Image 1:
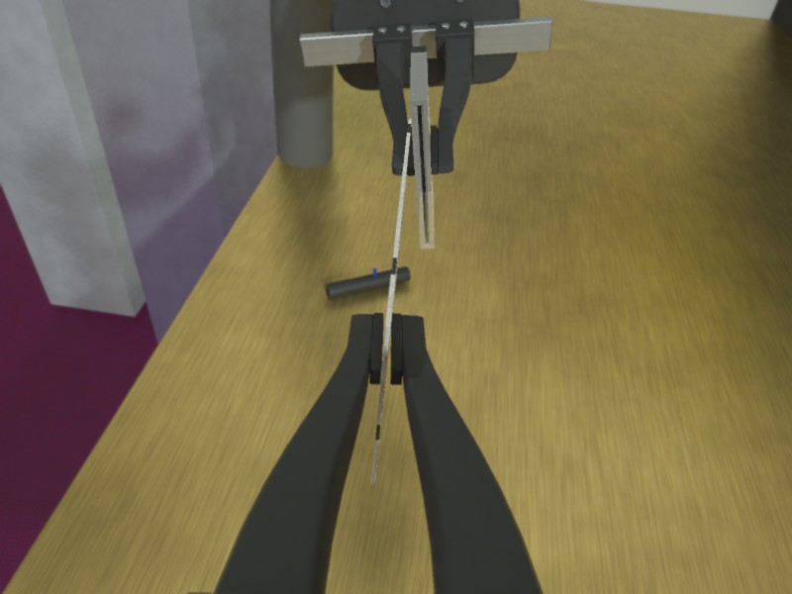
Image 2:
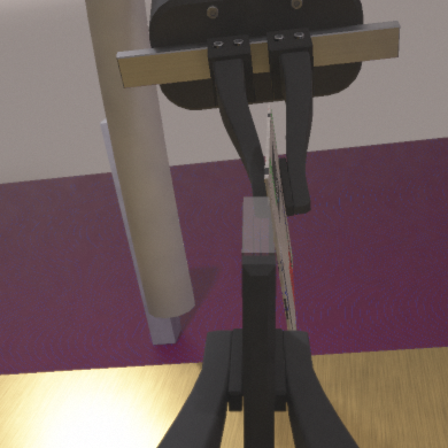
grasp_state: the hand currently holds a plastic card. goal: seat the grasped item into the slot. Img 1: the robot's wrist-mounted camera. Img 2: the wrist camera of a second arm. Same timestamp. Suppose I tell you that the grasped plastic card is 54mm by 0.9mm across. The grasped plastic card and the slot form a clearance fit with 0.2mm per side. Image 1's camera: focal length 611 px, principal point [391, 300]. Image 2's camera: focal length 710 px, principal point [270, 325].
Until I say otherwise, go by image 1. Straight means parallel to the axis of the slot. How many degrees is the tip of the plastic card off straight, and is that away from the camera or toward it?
2.9°, away from the camera

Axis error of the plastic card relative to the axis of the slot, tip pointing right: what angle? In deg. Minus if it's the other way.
2.2

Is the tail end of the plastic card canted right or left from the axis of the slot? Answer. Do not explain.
left

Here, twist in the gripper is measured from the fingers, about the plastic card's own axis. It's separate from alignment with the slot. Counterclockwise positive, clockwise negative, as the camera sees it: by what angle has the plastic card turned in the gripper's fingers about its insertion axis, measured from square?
-2.6°

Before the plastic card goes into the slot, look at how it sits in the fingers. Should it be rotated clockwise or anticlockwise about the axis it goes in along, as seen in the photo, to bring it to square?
It should be rotated anticlockwise.

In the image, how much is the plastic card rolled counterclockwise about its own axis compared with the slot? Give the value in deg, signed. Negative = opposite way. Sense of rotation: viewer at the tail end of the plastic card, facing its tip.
-8.8

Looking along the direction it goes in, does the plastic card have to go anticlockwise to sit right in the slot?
Yes

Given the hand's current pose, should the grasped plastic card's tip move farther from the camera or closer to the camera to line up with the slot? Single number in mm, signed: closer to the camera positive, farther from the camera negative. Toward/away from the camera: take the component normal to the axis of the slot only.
-3.0
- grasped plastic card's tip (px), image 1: [402, 198]
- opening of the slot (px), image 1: [423, 182]
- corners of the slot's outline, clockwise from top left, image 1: [417, 110], [421, 110], [428, 242], [425, 242]
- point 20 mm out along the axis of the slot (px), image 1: [423, 218]
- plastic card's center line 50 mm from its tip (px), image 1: [391, 303]
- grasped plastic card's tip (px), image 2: [283, 287]
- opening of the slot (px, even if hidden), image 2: [256, 325]
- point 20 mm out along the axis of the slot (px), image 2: [255, 291]
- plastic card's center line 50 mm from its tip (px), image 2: [281, 218]
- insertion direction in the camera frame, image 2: [0.03, 0.42, -0.91]
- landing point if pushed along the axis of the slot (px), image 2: [285, 310]
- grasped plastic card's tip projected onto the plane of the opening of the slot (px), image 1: [403, 174]

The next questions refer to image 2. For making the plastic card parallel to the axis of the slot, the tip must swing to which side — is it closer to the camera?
yes
